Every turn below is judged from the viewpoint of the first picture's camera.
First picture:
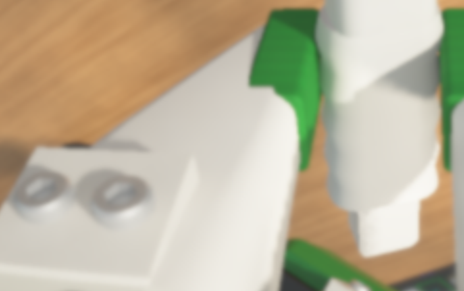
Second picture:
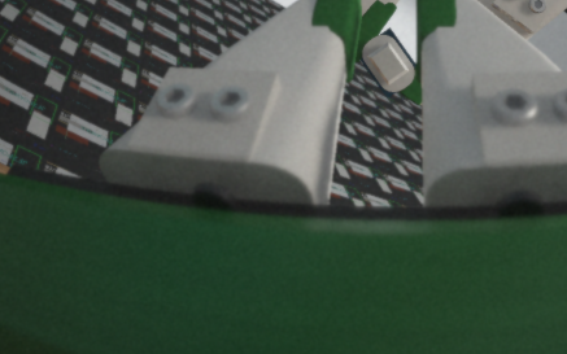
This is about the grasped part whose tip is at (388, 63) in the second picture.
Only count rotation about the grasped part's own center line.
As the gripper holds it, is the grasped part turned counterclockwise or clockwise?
counterclockwise
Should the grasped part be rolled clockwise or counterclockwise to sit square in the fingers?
clockwise
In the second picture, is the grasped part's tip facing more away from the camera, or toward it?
toward
